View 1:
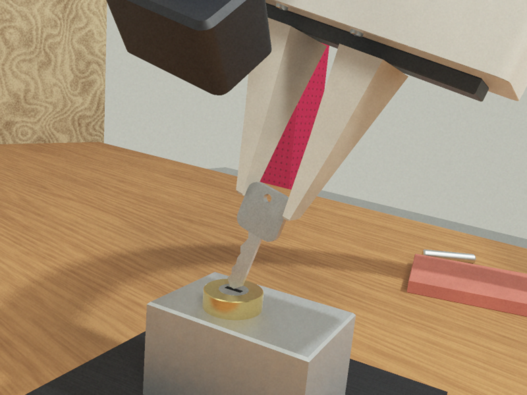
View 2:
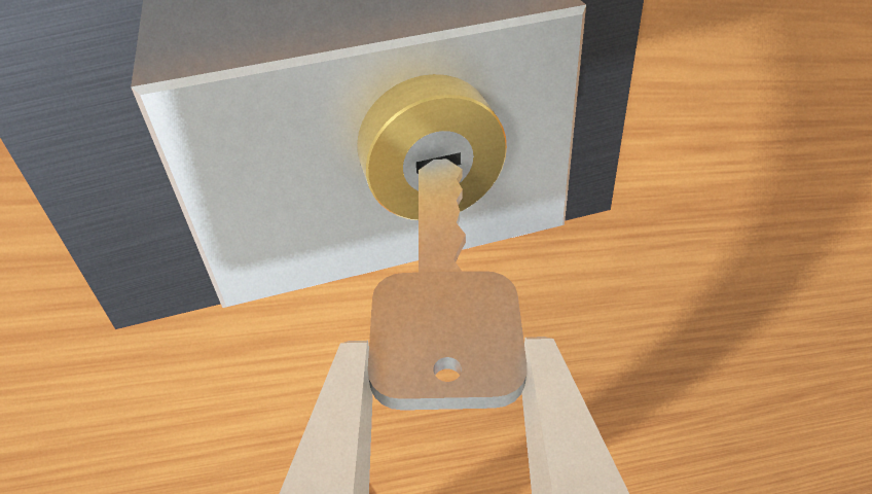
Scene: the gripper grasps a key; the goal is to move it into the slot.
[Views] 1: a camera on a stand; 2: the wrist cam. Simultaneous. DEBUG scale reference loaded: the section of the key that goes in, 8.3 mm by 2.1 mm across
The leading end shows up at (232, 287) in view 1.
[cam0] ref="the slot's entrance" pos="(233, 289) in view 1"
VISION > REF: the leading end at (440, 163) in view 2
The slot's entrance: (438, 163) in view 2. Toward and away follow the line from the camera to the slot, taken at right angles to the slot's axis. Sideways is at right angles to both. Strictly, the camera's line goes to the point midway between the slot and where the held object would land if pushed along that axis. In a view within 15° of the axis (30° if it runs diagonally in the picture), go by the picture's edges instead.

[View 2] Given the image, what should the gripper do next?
Tilt the key's tail end 16 degrees to the right, pivoting on its leading end. Move the key 0.9 mm further from the camera. Then slide it straight in.
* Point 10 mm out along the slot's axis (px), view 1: (235, 269)
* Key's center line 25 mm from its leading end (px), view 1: (251, 240)
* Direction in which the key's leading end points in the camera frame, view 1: [-0.36, 0.90, 0.25]
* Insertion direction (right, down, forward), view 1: [-0.09, 0.97, 0.21]
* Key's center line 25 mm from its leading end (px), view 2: (443, 261)
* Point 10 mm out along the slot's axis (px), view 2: (453, 192)
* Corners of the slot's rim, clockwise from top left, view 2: (415, 161), (460, 152), (460, 164), (416, 174)
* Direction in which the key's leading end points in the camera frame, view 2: [-0.02, -0.74, 0.68]
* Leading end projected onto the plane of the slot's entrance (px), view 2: (438, 159)
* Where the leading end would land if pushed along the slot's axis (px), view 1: (232, 290)
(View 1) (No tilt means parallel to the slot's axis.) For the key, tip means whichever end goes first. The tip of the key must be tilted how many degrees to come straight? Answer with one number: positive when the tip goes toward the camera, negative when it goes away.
+4°
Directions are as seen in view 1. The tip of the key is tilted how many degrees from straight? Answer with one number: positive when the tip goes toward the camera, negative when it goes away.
-4°
